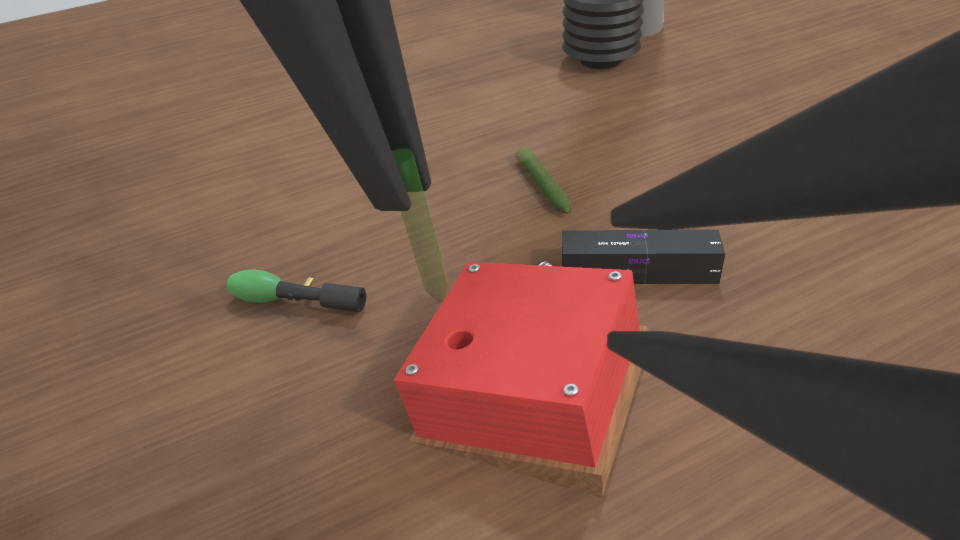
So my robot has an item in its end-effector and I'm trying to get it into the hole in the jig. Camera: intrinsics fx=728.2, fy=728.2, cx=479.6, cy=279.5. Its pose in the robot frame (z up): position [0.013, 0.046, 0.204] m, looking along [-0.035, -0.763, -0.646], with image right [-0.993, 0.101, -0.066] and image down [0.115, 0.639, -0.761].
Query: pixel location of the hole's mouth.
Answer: (459, 338)

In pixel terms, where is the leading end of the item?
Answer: (440, 300)

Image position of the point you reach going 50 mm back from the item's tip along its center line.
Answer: (411, 198)

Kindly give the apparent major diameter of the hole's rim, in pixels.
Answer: 27 px

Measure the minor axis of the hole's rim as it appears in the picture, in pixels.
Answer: 17 px

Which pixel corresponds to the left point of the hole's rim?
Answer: (446, 343)

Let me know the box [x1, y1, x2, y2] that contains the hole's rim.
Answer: [446, 329, 472, 348]

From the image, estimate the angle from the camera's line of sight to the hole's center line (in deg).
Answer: 51°

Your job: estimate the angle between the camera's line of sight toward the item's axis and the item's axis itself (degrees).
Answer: 48°

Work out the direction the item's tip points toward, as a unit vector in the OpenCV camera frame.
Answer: [0.17, 0.73, 0.66]

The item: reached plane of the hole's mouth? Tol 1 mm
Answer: no

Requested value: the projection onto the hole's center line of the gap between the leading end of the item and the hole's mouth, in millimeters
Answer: 10.0 mm

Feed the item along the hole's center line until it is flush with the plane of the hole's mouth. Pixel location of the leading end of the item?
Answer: (447, 319)

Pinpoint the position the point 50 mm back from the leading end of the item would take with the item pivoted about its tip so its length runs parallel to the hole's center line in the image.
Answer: (404, 192)

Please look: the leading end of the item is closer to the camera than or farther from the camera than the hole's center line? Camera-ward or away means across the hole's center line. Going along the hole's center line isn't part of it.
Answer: farther

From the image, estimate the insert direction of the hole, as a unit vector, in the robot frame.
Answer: [-0.15, 0.08, -0.98]

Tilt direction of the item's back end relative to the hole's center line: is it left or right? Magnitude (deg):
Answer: right, 2°

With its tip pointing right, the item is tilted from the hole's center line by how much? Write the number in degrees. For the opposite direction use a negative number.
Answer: -2

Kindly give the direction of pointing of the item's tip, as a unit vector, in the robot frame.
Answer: [-0.11, -0.02, -0.99]

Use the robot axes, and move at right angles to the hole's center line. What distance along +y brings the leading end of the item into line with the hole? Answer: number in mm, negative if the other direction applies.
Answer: 13.4

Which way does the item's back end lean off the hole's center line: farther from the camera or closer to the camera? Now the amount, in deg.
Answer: closer, 6°

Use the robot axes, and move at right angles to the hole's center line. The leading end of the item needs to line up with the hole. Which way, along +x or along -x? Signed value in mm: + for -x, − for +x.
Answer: 4.0
